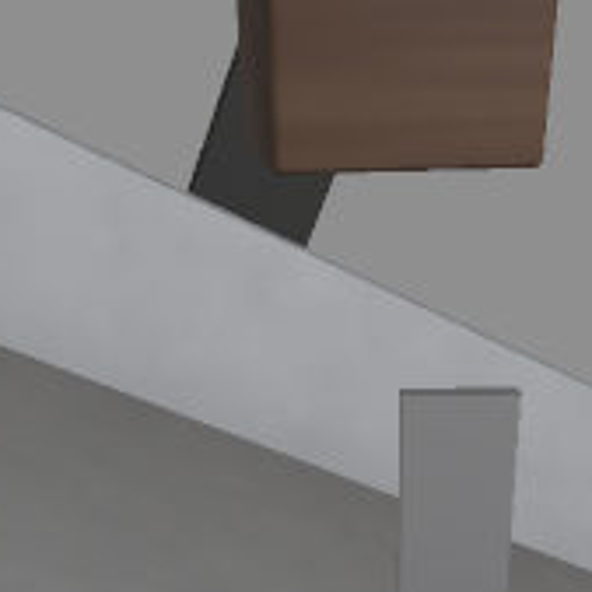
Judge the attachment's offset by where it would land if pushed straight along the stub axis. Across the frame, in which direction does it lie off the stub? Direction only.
left
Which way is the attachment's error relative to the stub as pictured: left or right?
Left
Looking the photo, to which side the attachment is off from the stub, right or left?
Left
